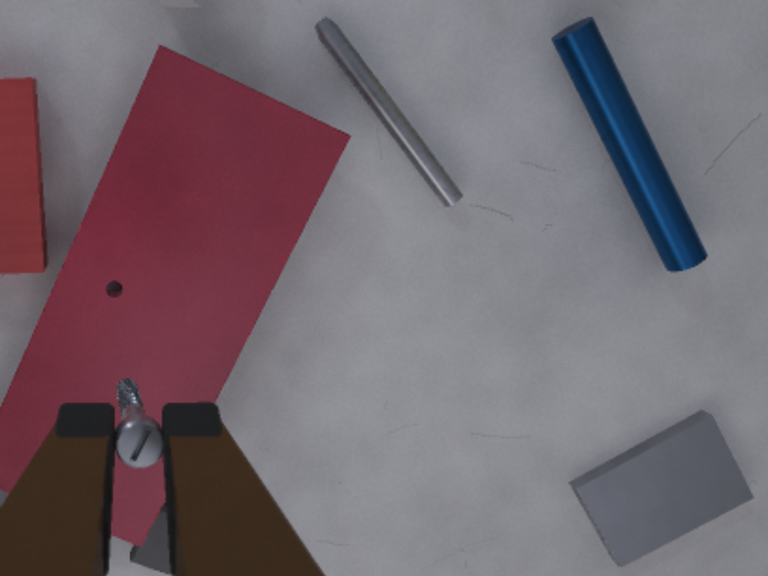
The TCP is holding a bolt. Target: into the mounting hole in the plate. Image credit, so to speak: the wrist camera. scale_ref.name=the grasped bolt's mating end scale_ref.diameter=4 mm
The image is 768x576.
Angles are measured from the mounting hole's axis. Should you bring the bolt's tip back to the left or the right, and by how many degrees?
The right, 4°
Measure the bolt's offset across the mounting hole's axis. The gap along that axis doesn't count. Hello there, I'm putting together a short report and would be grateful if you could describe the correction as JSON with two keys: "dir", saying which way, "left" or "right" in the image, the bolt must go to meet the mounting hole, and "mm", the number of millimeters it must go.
{"dir": "left", "mm": 3.5}
